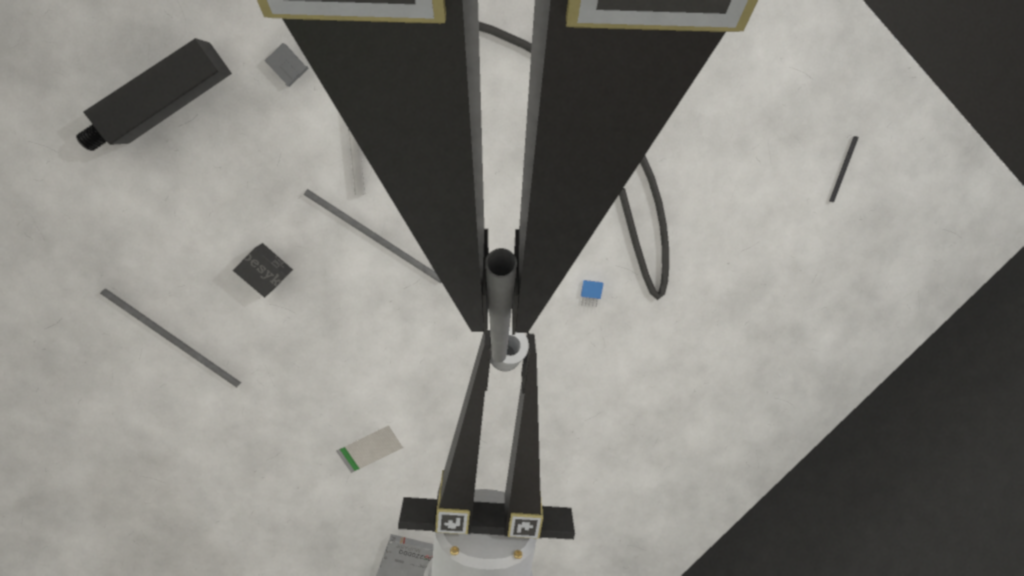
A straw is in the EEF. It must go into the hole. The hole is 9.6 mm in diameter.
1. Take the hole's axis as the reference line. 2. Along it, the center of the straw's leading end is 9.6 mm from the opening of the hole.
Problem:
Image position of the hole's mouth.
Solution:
x=510, y=345
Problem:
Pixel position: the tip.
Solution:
x=499, y=355
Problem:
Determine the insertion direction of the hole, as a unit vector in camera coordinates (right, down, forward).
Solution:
[-0.09, 0.25, 0.96]
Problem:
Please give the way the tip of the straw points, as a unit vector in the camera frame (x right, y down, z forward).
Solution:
[-0.02, 0.25, 0.97]
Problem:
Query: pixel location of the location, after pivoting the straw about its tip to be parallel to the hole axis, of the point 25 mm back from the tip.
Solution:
x=503, y=346
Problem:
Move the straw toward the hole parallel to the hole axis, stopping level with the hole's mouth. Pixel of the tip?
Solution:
x=497, y=358
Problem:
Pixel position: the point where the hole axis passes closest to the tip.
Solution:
x=512, y=342
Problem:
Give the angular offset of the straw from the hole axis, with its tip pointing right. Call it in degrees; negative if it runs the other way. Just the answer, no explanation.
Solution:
3
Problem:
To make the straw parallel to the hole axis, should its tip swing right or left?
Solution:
Left
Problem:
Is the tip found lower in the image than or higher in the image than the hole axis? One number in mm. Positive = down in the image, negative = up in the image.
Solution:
6
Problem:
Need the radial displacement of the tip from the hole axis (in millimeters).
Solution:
8
